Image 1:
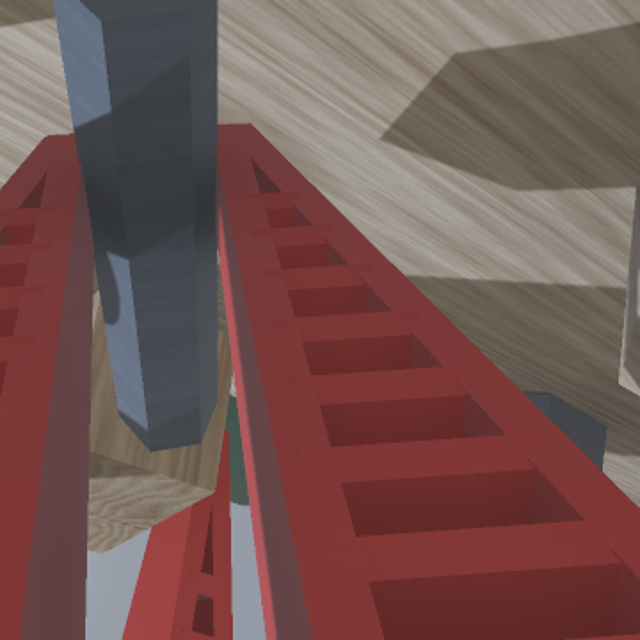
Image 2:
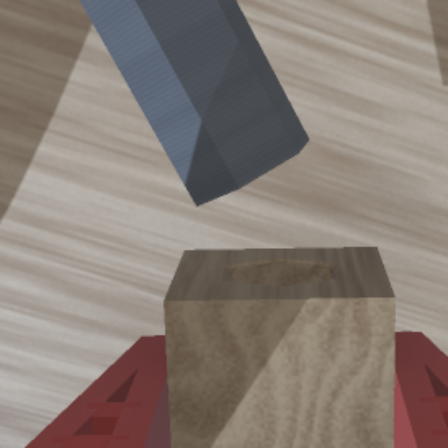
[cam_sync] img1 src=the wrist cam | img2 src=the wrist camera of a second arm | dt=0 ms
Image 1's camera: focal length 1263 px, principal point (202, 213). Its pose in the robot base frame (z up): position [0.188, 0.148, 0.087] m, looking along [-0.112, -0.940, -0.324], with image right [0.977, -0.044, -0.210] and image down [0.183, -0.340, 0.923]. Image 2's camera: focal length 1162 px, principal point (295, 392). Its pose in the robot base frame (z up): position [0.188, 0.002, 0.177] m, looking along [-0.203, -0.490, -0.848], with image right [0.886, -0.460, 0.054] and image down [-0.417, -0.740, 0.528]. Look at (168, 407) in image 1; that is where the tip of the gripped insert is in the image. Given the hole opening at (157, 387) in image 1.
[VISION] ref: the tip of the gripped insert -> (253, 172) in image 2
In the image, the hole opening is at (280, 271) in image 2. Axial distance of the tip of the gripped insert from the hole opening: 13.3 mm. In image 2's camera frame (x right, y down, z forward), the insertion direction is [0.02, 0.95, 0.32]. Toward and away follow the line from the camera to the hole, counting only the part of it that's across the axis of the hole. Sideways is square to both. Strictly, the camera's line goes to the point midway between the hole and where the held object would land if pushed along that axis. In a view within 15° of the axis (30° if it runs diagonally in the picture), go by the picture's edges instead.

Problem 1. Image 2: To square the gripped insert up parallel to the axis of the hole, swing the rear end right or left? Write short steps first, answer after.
Tip at (253, 172)
10 mm back along its center line: (209, 92)
If it were straight, that would be at (251, 80)
The difference has a component of 42.1 px left
At about 9.12 px/mm, that's 42.1 / 9.12 = 4.6 mm
Its rear end leans asin(4.6 / 10) = 27° that way, so its tip points right
Answer: Right

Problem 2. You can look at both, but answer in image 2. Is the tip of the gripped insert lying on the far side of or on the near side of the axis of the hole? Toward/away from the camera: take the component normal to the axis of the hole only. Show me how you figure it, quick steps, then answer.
Image 2: tip at (253, 172), hole at (280, 271)
Image 1: tip at (168, 407), hole at (157, 387)
Let g be the gap along the axis, d the offset away from image 2's camera, and s the offset to the right in image 2
s ≈ -2.8 mm
In image 2 it looks 11.1 mm out along the axis: 0.98 g + 0.22 d = 11.1
In image 1 it looks 3.4 mm across the axis (down is positive): -0.64 d + 0.77 s = 3.4
Solving: g = 13.3 mm, d = -8.7 mm
Answer: Near side

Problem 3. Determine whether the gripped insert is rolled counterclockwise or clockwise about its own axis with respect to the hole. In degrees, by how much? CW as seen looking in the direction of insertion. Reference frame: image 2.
Clockwise, 11°

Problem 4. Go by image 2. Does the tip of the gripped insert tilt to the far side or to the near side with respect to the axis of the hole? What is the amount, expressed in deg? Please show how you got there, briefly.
If it were straight, the gripped insert would be seen about 82° from end-on
It's seen about 84° from end-on
Its rear end leans 84 - 82 = 2° to the far side, so its tip points to the near side
Answer: Near side, 2°
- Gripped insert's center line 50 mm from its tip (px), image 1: (154, 230)
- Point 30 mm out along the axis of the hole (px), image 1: (244, 322)
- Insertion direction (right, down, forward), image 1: [-0.45, 0.42, 0.79]
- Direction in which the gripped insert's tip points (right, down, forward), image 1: [0.01, 0.55, 0.84]
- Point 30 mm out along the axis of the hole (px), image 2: (275, 15)
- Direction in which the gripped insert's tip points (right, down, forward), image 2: [0.48, 0.84, 0.28]
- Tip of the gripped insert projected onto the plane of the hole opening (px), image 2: (256, 288)
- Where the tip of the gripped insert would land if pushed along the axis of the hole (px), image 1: (133, 433)

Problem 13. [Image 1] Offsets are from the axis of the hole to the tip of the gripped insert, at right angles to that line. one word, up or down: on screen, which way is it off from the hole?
down

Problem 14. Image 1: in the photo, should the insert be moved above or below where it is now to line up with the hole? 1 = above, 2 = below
1
